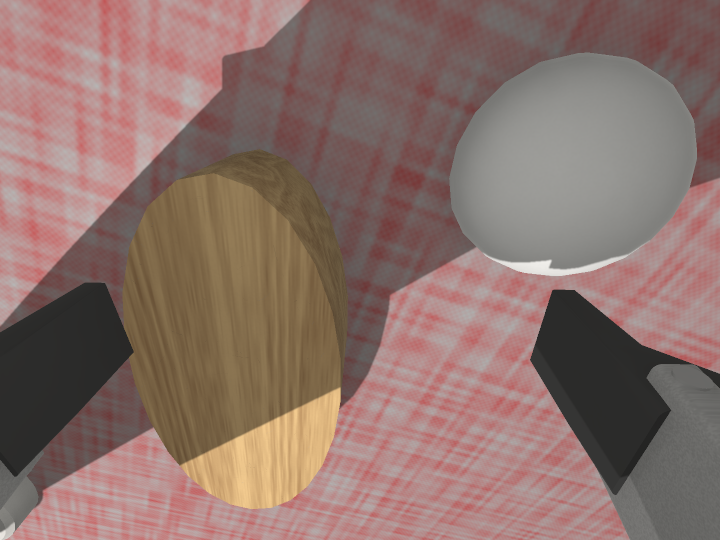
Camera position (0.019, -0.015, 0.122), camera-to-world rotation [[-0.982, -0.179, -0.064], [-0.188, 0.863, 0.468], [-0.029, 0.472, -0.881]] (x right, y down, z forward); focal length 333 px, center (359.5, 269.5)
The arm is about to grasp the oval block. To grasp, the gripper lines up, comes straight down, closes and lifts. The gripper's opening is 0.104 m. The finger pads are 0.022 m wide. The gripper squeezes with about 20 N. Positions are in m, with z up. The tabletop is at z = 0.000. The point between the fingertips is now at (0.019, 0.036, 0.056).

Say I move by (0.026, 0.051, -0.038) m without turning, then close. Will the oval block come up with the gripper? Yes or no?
Yes

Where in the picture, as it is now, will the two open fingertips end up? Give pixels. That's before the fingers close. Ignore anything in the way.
(135, 352) and (384, 357)
